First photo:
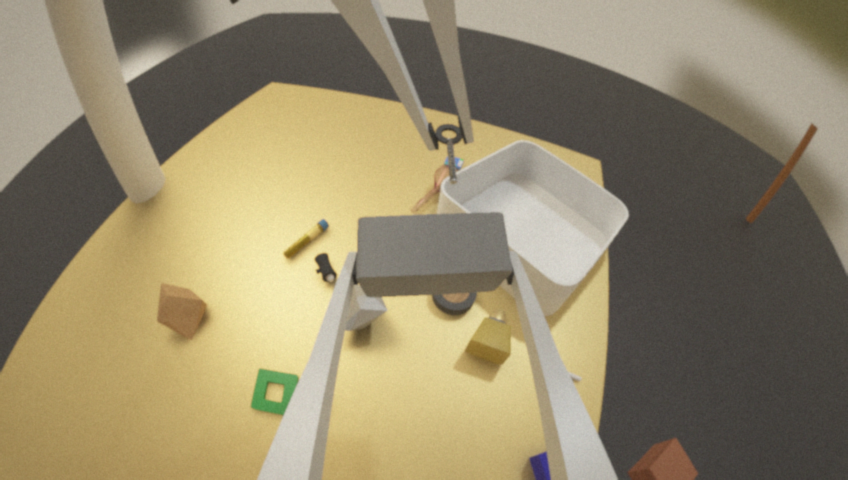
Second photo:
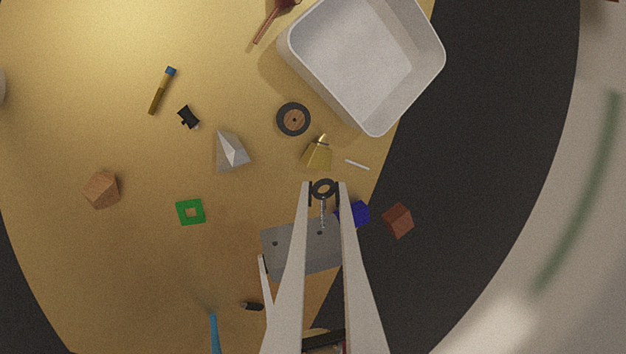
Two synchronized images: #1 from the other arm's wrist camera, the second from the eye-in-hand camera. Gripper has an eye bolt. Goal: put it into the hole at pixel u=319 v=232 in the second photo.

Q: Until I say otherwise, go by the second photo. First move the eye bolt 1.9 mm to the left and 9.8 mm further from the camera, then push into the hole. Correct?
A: No. Swing the eye bolt's rear end 6 degrees nearer to the camera, pivoting on its tip. Then make that move, and push it straight in.
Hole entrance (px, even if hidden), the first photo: x=458, y=232
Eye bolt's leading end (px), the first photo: x=453, y=182
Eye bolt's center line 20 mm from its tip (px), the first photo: x=450, y=153
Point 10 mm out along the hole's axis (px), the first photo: x=456, y=214
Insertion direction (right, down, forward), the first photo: [0.06, 0.92, -0.38]
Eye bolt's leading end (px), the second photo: x=322, y=225
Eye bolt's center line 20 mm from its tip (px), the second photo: x=323, y=206
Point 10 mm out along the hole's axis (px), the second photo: x=319, y=225
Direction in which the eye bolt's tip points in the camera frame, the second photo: [0.00, 0.79, 0.62]
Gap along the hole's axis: 23.5 mm
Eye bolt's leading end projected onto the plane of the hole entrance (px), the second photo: x=321, y=242
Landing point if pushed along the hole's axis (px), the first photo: x=458, y=224
